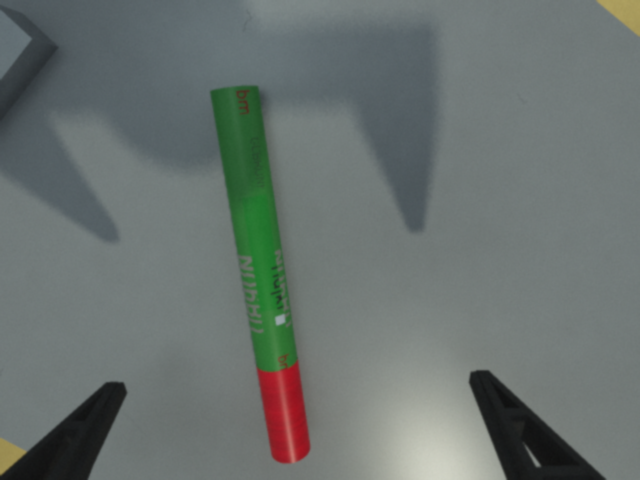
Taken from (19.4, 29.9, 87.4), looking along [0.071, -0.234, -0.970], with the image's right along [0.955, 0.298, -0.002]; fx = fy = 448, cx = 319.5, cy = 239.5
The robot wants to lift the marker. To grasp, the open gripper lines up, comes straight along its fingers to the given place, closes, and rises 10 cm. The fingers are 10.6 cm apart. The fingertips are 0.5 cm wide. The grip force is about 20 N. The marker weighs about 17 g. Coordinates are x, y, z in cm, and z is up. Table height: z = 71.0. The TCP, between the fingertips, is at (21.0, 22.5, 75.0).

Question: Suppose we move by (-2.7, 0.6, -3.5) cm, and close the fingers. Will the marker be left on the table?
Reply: No

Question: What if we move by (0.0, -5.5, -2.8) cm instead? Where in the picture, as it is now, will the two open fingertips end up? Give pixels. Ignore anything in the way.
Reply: (128, 464) and (394, 456)

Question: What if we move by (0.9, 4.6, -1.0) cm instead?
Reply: (197, 248) and (541, 236)
